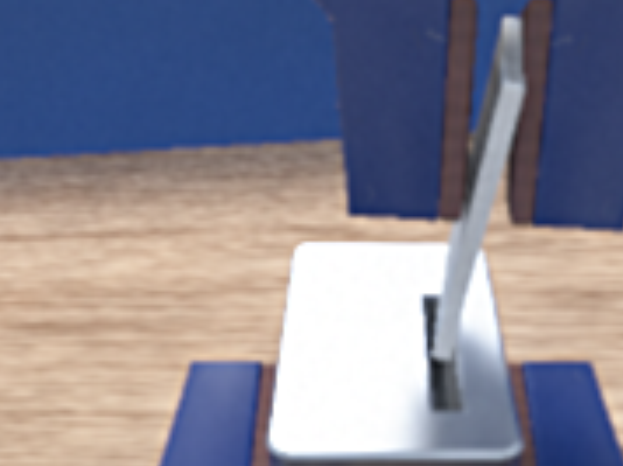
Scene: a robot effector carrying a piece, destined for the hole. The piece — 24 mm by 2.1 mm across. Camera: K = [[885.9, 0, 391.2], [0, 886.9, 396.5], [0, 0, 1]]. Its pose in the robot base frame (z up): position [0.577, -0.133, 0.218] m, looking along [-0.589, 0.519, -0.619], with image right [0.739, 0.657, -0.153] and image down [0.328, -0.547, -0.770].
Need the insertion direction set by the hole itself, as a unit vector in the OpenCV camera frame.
[-0.02, 0.78, 0.62]

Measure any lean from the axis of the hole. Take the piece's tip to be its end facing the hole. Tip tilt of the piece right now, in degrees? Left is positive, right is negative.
+9°

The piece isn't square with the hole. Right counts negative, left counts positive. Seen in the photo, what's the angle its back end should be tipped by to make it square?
9°

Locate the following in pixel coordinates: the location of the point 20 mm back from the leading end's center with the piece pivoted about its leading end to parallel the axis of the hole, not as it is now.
x=456, y=153

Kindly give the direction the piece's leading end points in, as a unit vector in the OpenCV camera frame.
[-0.18, 0.77, 0.61]

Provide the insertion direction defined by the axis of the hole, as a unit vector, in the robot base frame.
[-0.12, -0.12, -0.99]

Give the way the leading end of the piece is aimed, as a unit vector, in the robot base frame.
[-0.24, -0.23, -0.94]

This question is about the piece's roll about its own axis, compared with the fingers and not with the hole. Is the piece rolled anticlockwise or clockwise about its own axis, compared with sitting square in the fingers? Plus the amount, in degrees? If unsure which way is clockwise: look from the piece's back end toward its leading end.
0°

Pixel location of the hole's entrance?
x=441, y=347

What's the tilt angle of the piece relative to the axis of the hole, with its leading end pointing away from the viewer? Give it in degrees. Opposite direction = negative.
-1

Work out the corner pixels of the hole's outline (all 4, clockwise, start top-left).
x=423, y=295, x=448, y=295, x=462, y=408, x=433, y=408

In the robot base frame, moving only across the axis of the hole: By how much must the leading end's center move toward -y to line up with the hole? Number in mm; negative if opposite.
0.2

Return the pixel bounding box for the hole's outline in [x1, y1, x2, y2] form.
[423, 295, 462, 408]

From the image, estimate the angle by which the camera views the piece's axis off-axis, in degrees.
59

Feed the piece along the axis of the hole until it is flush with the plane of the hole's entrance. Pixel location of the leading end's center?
x=444, y=347

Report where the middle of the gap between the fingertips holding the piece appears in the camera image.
x=485, y=207

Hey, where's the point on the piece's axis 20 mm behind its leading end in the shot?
x=485, y=156

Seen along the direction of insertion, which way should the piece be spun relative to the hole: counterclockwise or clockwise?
It should be spun counterclockwise.

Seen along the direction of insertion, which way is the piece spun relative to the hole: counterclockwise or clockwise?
It's spun clockwise.

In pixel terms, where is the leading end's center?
x=446, y=305
